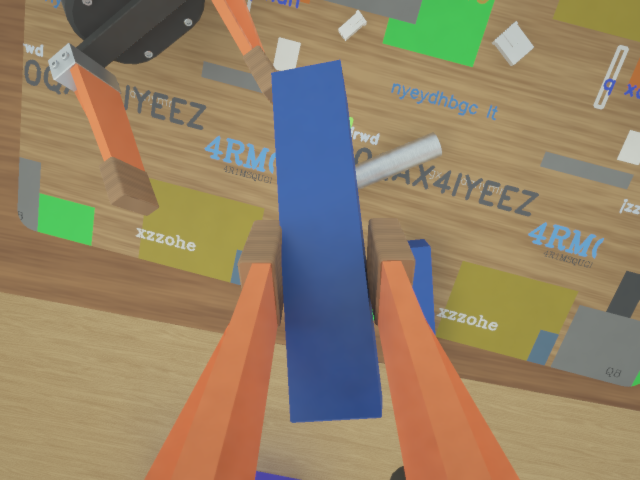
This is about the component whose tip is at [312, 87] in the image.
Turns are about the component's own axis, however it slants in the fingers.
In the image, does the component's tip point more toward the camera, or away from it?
away

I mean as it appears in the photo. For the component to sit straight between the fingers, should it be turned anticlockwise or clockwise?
clockwise
